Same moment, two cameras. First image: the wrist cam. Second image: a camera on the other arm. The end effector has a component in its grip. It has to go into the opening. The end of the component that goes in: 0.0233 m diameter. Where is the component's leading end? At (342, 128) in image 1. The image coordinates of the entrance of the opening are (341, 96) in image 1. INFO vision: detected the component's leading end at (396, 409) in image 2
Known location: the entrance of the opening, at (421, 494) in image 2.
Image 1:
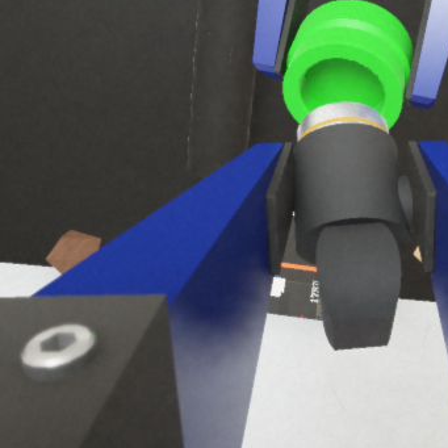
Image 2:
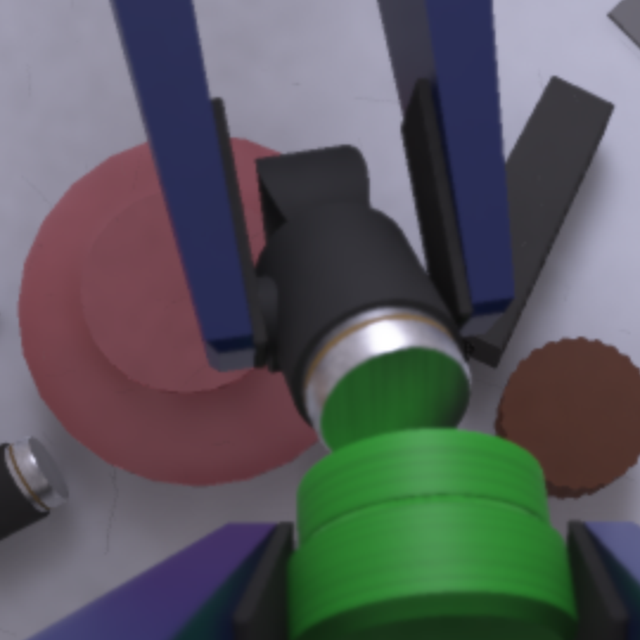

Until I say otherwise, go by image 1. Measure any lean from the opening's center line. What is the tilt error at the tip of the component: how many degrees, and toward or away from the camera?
12° toward the camera
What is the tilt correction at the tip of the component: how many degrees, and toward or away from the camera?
12° away from the camera
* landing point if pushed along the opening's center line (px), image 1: (350, 97)
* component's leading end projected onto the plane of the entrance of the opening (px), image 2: (403, 495)
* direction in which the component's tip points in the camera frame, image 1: [-0.09, -0.82, 0.56]
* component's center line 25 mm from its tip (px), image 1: (350, 214)
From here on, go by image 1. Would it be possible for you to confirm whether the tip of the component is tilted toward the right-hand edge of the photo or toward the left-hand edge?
It is tilted toward the left-hand edge.
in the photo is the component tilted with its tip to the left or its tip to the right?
left
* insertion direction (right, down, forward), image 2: [0.09, 0.89, -0.45]
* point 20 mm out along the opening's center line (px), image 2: (410, 372)
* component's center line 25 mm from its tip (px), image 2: (347, 305)
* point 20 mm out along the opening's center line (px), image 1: (328, 143)
